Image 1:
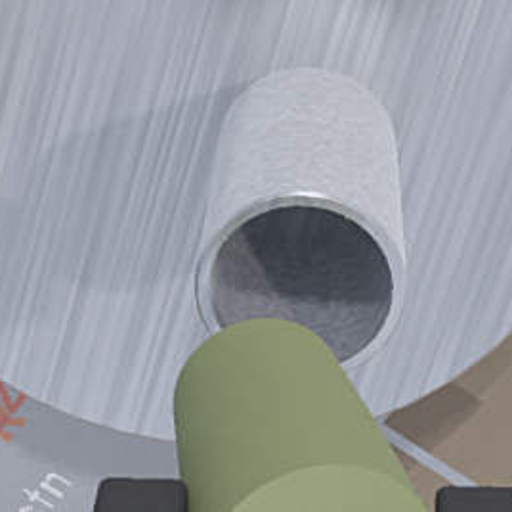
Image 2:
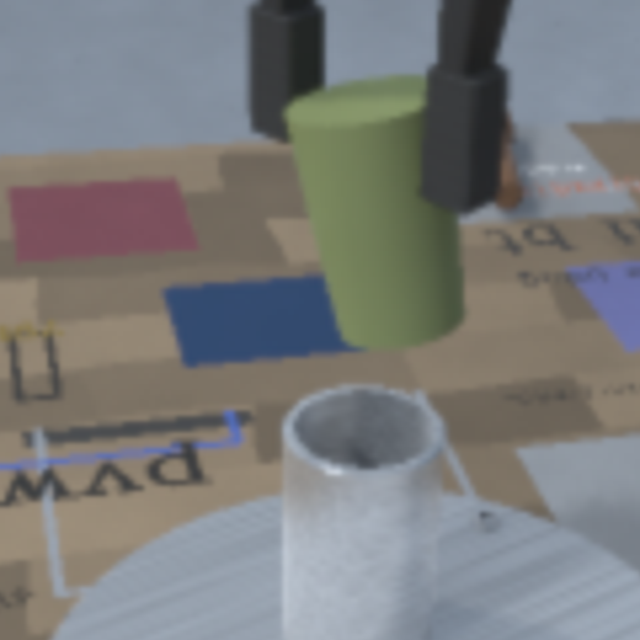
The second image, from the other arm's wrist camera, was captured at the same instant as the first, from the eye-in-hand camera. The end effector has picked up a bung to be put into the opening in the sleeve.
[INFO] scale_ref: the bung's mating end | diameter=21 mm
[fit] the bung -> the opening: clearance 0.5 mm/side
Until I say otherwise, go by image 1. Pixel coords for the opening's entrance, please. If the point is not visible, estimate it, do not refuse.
(300,289)

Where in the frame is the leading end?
(258,397)

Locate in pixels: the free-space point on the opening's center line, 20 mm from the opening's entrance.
(296,379)

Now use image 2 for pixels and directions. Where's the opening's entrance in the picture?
(365,427)

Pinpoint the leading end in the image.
(403,322)

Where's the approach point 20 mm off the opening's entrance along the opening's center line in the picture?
(369,313)

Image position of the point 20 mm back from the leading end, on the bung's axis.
(381,191)

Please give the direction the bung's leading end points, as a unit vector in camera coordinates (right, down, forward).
[0.15, 0.85, 0.51]

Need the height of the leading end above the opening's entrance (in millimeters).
19.0

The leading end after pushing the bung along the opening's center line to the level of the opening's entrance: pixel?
(397,430)

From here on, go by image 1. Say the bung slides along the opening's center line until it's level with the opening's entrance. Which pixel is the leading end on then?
(265,310)

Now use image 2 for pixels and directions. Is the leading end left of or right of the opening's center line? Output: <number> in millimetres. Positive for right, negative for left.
+5.0

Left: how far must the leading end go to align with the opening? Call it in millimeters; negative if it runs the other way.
+5.0

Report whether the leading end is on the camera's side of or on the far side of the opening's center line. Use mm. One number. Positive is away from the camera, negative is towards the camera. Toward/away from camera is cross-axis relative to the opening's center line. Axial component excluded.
-0.4

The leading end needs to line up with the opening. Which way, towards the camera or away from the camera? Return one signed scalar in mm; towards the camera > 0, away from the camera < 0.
-0.4

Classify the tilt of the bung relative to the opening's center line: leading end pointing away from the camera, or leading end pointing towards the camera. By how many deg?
5.5 degrees towards

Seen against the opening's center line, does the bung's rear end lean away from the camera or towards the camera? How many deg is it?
5.5 degrees away

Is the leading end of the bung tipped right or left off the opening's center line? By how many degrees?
11.6 degrees right

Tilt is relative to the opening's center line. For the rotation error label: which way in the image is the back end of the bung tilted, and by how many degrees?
Left, 11.6°

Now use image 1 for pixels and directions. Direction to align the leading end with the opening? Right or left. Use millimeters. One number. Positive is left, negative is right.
-4.0

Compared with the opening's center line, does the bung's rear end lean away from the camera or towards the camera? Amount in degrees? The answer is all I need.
3.7 degrees towards
